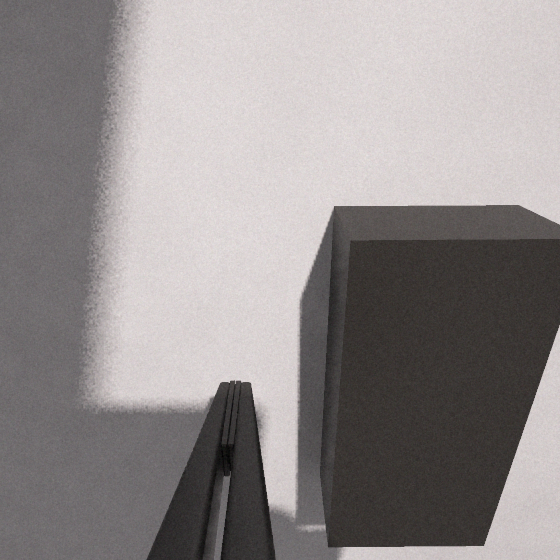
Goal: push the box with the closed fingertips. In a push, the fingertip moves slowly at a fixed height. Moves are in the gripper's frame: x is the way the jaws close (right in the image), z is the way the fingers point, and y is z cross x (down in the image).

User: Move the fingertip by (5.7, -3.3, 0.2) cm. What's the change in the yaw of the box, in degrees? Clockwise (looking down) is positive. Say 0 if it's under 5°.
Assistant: 34

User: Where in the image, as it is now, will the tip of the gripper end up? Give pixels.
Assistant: (497, 272)

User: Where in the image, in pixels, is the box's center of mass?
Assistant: (415, 390)

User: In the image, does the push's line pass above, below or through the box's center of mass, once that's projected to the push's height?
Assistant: Above it
